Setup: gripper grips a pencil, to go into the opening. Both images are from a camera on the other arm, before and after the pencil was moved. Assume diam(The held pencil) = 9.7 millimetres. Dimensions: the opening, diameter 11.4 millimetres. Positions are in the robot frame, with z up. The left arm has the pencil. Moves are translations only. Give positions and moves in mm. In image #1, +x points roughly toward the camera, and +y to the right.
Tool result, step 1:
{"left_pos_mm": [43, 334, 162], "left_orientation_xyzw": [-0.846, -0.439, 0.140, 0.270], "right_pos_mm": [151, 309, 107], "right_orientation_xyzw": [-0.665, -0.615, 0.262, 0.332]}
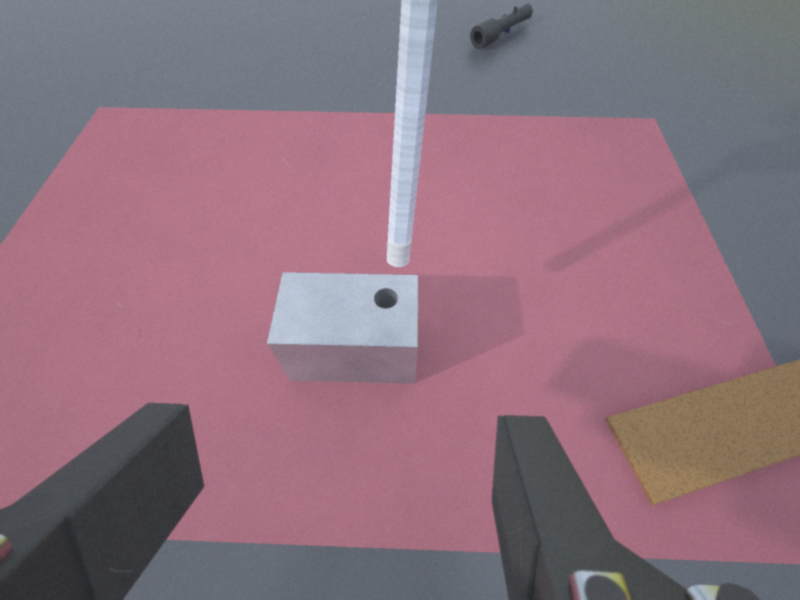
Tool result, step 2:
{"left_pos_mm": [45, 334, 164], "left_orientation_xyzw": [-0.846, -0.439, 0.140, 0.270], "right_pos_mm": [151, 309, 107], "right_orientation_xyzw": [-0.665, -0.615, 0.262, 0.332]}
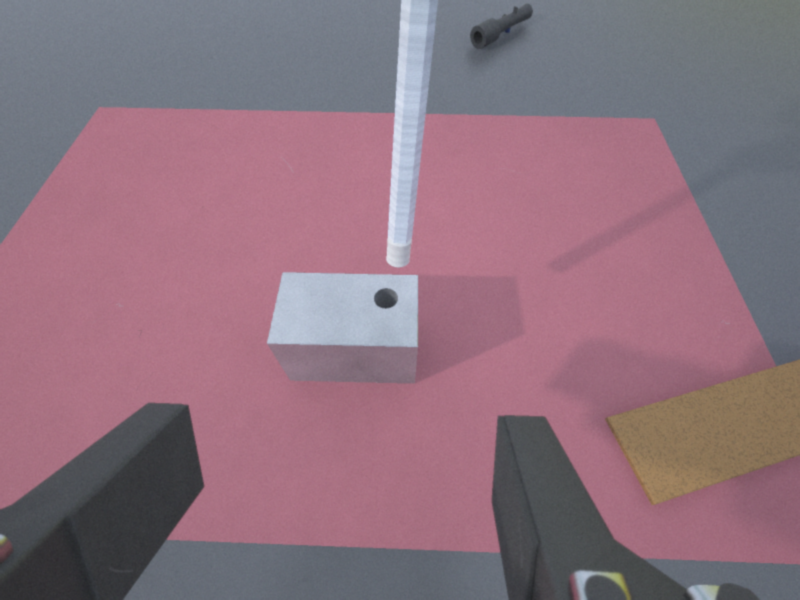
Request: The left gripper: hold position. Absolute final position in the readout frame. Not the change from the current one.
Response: [45, 334, 164]
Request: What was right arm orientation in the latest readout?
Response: [-0.665, -0.615, 0.262, 0.332]
